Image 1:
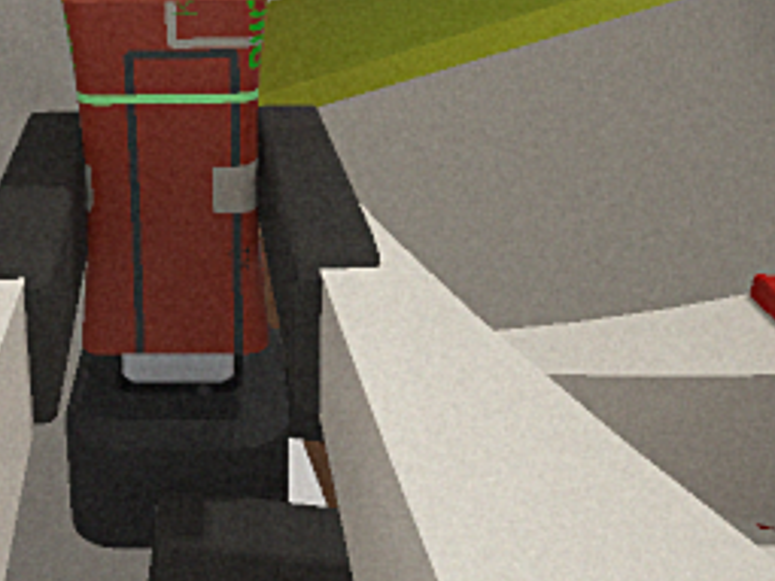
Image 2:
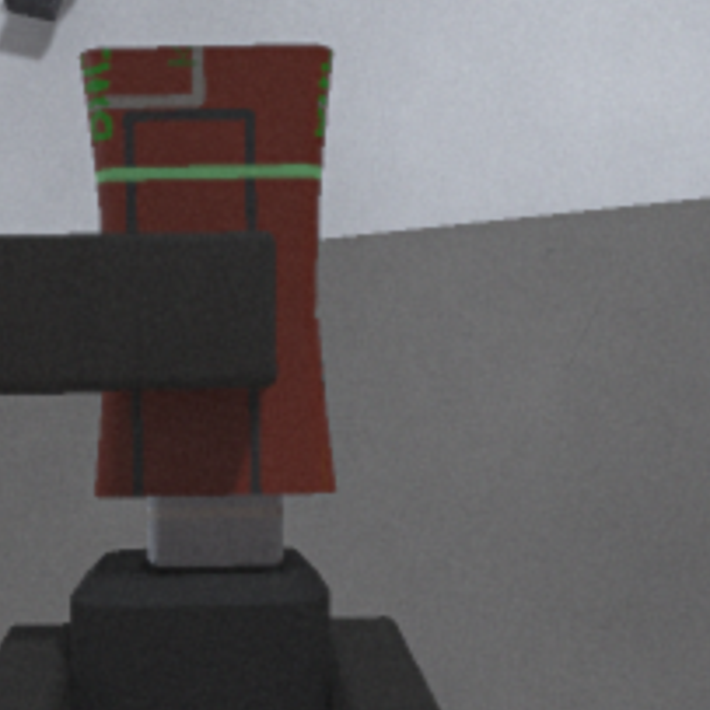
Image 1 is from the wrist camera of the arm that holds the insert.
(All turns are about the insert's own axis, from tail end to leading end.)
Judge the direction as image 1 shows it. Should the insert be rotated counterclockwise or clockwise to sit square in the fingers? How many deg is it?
Counterclockwise, 3 degrees
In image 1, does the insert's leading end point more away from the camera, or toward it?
Away
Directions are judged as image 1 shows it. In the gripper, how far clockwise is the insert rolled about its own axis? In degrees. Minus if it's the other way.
+3
